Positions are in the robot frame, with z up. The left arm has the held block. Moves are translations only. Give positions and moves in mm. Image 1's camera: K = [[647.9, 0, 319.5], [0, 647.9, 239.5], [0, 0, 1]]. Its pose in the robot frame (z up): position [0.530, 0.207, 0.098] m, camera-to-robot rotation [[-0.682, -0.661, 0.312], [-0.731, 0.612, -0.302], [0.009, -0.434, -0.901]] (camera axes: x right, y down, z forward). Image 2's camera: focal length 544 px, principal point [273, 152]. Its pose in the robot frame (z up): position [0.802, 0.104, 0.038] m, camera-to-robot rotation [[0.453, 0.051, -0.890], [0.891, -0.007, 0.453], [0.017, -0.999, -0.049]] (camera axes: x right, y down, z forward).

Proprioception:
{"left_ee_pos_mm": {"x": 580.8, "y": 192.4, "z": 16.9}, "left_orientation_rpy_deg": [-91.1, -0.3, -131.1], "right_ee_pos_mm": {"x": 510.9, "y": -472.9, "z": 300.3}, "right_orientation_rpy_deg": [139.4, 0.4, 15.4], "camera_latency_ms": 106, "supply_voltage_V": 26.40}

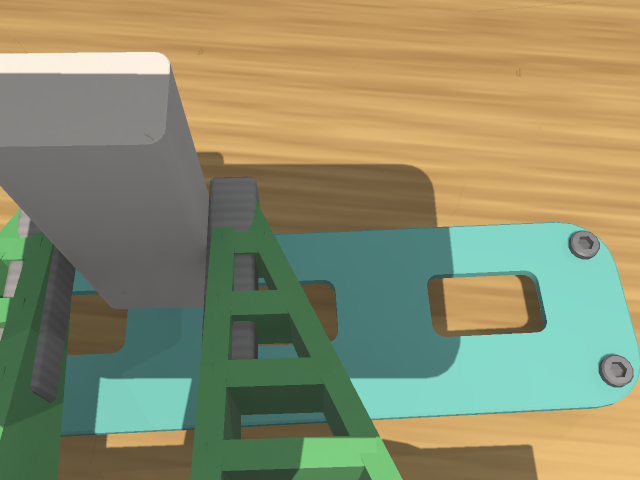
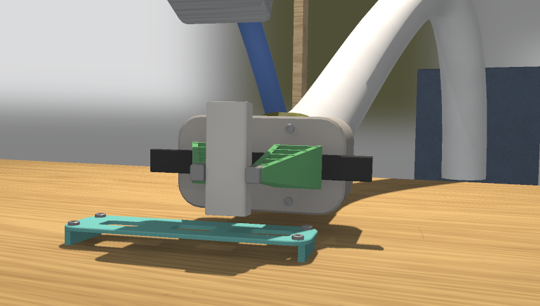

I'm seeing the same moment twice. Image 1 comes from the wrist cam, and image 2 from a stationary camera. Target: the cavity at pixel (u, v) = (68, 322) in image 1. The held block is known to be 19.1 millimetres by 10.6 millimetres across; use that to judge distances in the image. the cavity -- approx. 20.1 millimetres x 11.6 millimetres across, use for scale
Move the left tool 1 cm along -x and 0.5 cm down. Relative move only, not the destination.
{"x": -10.0, "y": 0.0, "z": -5.0}
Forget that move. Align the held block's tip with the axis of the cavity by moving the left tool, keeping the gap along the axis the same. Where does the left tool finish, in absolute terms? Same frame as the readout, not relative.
{"x": 589.3, "y": 209.4, "z": 16.9}
